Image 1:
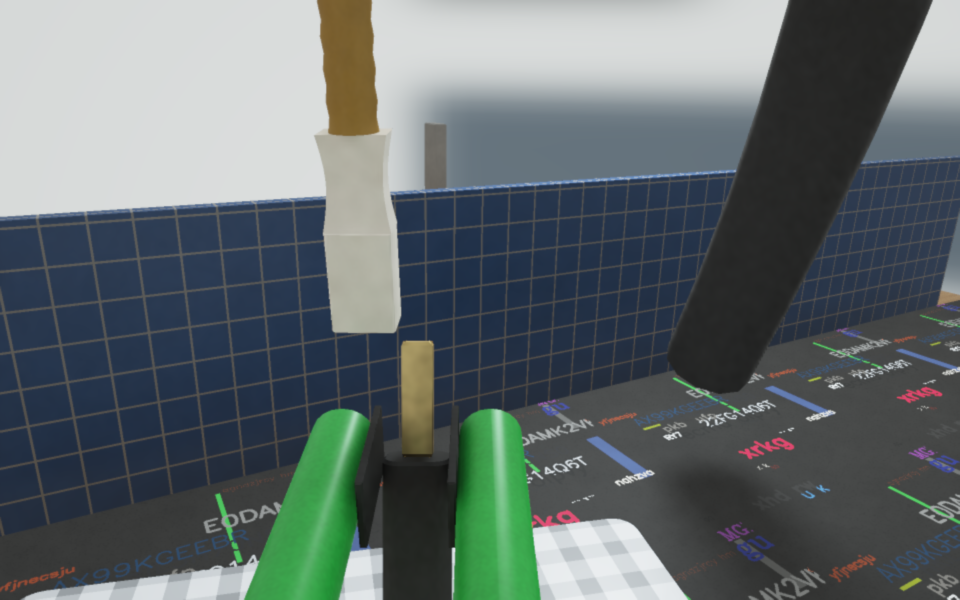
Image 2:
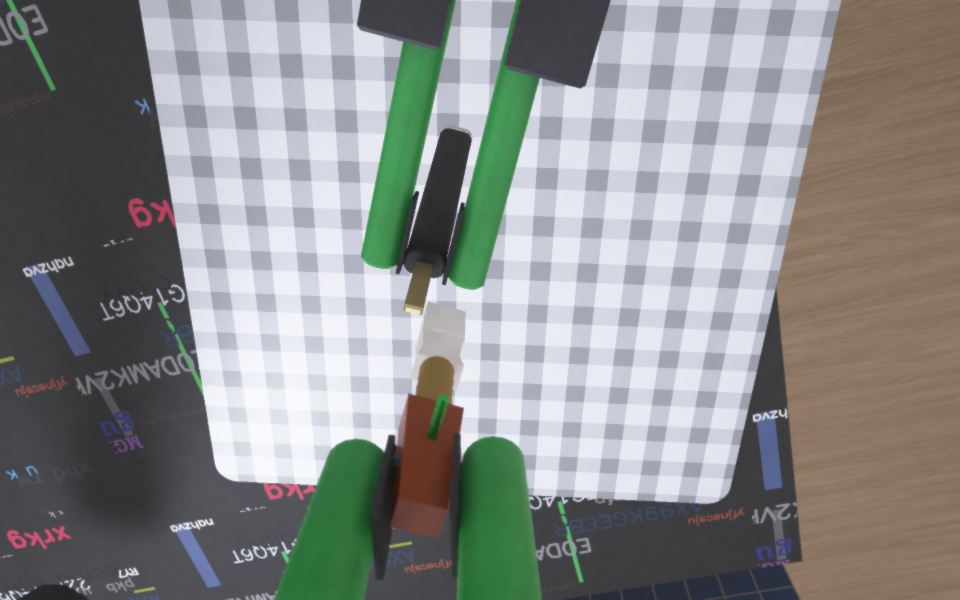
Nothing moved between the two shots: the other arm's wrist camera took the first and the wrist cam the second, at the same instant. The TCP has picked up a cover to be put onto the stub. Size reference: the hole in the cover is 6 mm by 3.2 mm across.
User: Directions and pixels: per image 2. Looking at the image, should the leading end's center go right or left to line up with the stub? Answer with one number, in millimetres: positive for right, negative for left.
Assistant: -9
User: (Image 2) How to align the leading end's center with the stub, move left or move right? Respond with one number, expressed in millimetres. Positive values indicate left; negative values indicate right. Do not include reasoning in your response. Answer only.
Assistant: 9
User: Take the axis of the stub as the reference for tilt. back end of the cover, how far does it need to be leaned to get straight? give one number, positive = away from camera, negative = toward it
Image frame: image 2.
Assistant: +22°
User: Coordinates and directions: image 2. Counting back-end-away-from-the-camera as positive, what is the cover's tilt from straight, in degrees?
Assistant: -22 degrees
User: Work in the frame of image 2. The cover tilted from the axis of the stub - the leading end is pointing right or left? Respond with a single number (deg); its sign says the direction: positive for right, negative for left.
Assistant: -1
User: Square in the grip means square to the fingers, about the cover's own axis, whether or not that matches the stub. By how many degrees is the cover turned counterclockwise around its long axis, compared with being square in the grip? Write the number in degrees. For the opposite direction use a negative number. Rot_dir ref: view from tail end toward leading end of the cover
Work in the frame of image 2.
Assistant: -17
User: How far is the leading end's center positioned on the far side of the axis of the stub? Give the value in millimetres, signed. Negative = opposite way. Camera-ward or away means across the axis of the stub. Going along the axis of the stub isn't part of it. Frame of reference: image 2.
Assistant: -2
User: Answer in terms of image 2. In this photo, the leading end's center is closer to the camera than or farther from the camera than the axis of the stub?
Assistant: closer
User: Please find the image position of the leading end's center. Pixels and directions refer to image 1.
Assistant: (367,323)
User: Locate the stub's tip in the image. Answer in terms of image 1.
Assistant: (417,341)
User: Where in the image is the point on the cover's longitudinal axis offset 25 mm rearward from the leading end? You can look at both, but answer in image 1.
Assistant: (357,184)
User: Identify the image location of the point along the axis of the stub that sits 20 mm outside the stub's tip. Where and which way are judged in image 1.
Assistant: (417,231)
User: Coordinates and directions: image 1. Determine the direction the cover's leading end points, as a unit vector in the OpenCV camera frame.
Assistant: [0.00, 0.92, 0.39]
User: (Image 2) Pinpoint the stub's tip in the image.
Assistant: (412,311)
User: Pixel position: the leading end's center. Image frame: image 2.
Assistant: (443,319)
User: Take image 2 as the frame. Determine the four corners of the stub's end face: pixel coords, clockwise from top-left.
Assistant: (404,305), (422,310), (421,316), (403,311)
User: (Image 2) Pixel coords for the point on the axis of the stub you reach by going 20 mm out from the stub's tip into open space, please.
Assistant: (400,362)
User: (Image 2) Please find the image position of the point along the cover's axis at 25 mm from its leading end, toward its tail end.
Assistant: (438,356)
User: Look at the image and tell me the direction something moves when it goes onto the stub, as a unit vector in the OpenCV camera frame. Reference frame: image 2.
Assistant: [0.10, -0.66, 0.75]
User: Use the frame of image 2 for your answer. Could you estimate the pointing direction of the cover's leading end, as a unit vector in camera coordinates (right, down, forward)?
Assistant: [0.00, -0.34, 0.94]
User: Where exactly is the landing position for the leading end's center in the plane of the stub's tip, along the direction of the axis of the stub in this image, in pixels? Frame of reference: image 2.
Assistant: (444,311)
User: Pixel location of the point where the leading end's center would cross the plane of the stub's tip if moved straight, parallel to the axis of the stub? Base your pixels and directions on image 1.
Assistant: (367,342)
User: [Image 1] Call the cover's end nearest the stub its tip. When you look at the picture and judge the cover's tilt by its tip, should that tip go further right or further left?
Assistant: The tip should go further left.
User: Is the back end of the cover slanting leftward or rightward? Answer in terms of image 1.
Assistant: It slants leftward.
